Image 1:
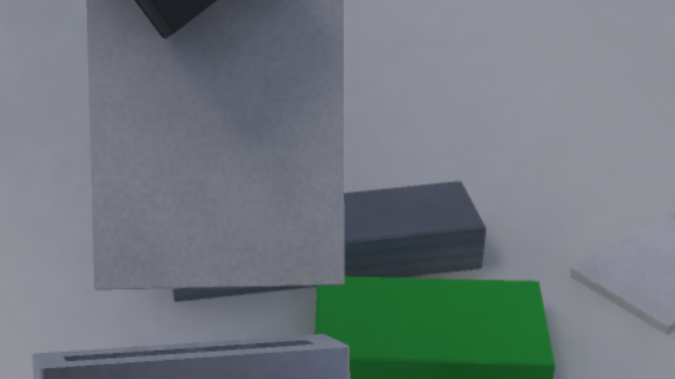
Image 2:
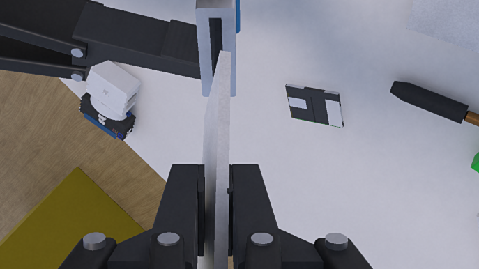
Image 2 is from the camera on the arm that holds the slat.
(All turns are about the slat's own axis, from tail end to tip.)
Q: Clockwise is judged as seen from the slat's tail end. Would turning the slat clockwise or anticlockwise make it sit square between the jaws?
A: anticlockwise
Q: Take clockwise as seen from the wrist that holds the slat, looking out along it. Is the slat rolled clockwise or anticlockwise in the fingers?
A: clockwise
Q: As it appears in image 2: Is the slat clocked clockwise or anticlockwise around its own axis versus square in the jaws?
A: clockwise
